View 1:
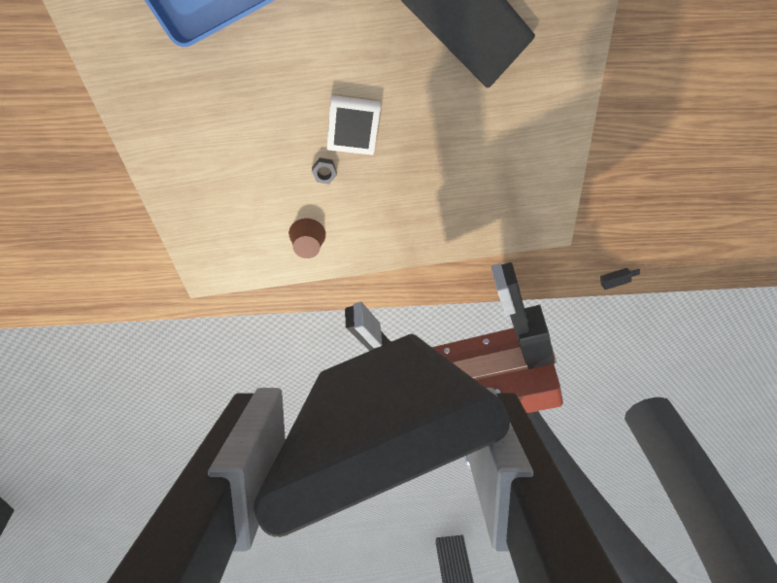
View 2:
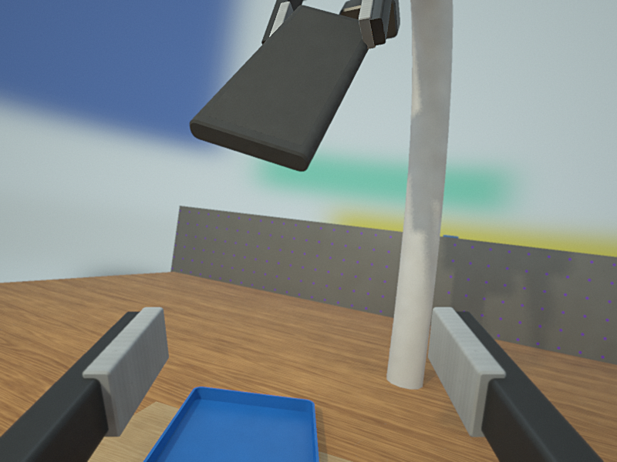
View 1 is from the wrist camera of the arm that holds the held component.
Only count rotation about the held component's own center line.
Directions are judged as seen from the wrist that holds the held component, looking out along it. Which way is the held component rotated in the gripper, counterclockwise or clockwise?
Counterclockwise
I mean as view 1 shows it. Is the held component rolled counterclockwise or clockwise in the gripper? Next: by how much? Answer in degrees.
23° counterclockwise
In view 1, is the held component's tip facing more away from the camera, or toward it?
Away
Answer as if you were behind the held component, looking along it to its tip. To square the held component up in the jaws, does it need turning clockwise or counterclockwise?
Clockwise
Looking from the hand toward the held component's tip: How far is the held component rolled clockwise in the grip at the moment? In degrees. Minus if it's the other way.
-23
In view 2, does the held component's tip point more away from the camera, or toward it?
Toward
